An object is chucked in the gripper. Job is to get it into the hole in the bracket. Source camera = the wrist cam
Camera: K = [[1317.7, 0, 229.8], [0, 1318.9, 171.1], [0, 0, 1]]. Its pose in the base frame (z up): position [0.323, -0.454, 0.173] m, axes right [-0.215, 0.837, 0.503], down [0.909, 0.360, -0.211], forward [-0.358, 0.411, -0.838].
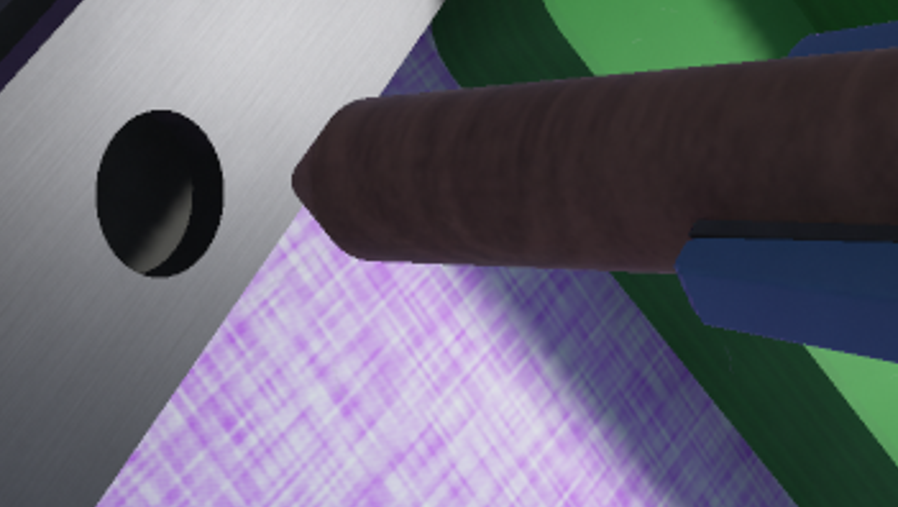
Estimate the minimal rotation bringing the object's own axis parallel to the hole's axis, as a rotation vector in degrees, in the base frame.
[-5, 0, 1]
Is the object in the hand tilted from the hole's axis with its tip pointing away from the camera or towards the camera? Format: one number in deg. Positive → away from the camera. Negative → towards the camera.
+5
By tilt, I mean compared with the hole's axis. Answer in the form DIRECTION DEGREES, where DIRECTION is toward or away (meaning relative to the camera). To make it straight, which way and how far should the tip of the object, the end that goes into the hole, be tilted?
toward 5
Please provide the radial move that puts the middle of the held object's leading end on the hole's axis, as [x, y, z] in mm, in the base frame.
[0.3, 3.6, -1.1]
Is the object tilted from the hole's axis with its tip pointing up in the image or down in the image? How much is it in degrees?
Down, 1°
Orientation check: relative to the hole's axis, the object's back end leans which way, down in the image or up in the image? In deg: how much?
Up, 1°
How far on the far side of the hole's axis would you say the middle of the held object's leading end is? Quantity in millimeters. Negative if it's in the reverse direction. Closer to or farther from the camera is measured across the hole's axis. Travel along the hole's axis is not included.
-3.3
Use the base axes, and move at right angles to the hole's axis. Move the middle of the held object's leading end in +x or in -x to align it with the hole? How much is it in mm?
+x, 0.3 mm
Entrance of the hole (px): (162, 193)
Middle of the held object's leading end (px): (306, 181)
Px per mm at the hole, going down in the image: 7.6
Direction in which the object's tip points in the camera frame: [-0.63, 0.02, 0.78]
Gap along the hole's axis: 29.1 mm
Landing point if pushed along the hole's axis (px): (143, 180)
